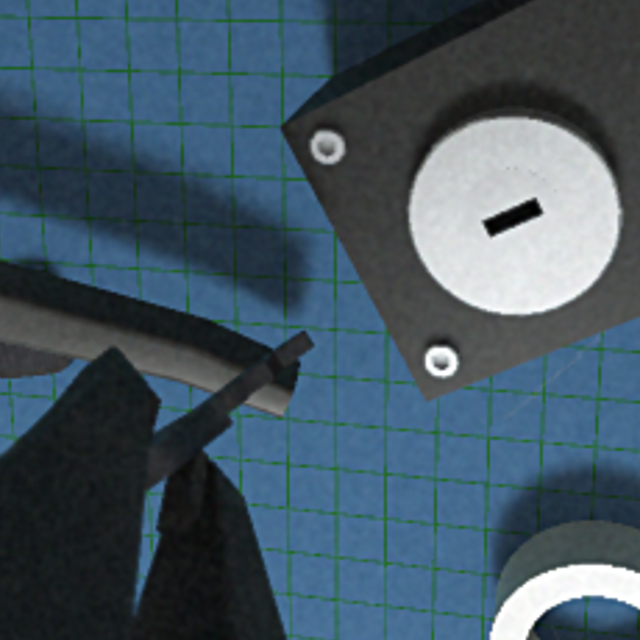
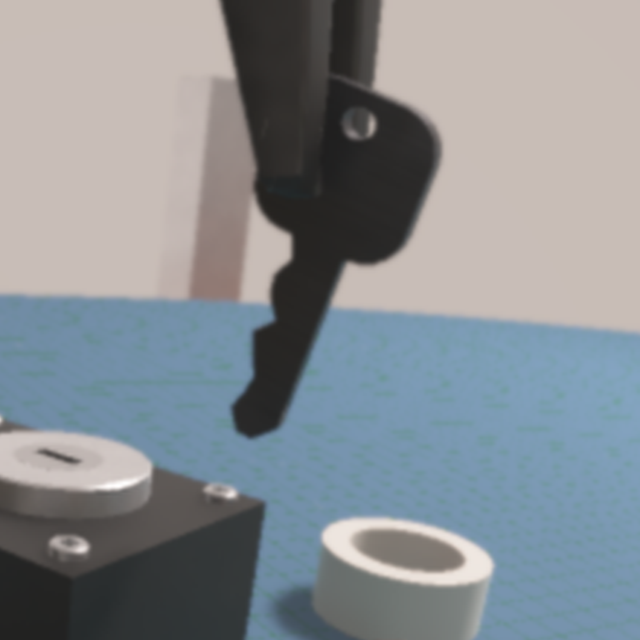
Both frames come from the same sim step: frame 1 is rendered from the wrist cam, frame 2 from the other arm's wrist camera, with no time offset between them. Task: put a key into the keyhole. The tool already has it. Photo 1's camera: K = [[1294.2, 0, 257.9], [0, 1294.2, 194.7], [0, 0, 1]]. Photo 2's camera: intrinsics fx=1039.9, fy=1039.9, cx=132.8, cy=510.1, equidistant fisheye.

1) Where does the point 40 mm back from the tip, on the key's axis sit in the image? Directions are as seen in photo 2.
(349, 158)
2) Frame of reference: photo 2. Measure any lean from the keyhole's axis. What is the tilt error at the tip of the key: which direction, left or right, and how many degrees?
Left, 10.7°
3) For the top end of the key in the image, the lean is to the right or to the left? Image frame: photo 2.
right
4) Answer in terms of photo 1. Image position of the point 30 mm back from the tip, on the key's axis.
(180, 435)
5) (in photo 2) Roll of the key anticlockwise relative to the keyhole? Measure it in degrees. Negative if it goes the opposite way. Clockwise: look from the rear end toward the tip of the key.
9.1
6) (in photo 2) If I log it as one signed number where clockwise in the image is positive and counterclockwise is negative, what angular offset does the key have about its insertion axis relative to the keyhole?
-9.1°
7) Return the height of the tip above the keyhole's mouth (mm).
11.4 mm
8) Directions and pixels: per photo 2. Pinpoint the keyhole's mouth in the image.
(58, 456)
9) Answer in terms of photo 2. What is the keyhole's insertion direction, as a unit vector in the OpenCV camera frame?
[-0.10, 0.94, 0.33]
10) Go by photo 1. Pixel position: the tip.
(303, 340)
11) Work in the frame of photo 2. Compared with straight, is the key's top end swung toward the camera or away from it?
The top end is swung toward the camera.
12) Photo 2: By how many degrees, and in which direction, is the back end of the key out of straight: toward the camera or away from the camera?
14.8°, toward the camera
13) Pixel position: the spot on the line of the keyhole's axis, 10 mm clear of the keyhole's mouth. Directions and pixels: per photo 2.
(63, 393)
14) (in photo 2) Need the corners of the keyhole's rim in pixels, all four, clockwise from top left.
(32, 451), (44, 448), (84, 461), (72, 464)
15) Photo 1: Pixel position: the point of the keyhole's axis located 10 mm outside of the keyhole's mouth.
(508, 239)
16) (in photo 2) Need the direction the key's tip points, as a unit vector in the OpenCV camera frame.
[-0.27, 0.79, 0.55]
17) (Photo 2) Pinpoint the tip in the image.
(246, 432)
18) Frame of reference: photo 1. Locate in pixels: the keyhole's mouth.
(512, 217)
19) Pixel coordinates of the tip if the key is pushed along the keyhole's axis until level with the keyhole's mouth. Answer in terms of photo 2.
(235, 511)
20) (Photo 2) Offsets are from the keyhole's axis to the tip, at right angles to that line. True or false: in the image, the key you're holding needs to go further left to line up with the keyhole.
True
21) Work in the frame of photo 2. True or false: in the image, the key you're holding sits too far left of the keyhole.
False
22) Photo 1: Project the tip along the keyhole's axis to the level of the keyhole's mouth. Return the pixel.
(319, 311)
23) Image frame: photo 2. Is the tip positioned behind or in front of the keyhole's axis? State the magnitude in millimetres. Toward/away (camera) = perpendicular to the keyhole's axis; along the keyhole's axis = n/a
In front, 17.4 mm
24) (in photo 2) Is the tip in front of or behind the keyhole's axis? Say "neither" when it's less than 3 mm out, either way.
In front
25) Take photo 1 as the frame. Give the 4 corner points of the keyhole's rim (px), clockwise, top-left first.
(481, 221), (535, 196), (544, 214), (489, 238)
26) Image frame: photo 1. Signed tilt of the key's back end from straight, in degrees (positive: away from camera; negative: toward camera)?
+9.2°
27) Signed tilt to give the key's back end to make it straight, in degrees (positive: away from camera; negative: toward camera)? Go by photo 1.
-9.2°
